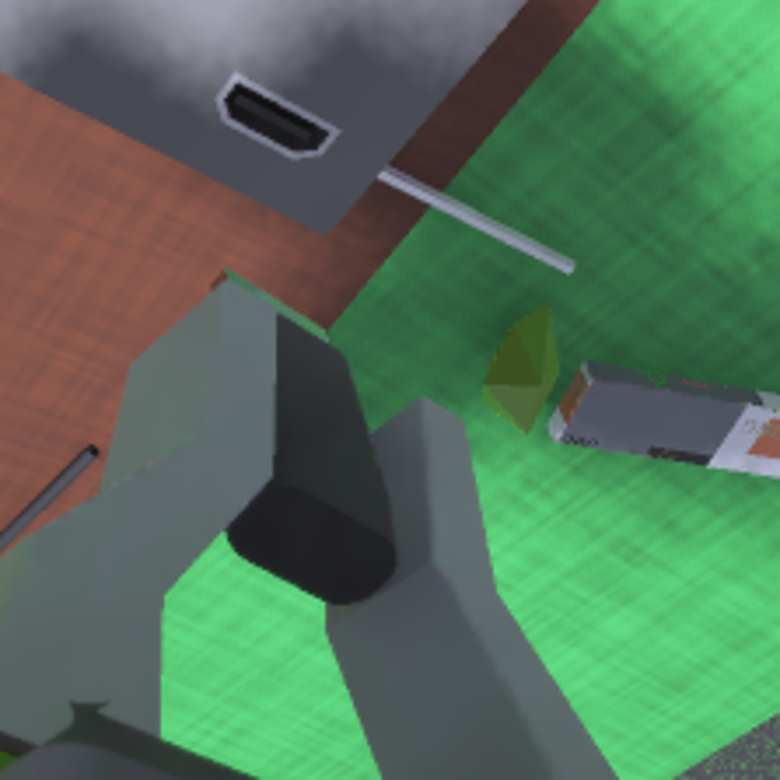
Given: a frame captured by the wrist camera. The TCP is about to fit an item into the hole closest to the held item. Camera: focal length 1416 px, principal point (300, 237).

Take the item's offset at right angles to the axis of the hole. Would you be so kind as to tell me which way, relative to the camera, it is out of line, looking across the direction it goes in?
Away from the camera
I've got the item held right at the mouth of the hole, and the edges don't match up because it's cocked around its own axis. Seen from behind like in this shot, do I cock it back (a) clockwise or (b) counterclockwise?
b
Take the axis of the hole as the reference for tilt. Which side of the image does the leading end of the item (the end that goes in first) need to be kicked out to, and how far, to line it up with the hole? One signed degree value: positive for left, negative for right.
-2°
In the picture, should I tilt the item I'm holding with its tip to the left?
No
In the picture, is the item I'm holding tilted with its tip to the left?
Yes
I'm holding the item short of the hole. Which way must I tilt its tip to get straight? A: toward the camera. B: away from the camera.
A
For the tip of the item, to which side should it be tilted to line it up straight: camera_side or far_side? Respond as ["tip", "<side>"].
["tip", "camera_side"]
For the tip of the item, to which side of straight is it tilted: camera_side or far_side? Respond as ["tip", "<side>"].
["tip", "far_side"]
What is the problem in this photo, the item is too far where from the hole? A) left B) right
A
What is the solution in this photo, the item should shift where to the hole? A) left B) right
B
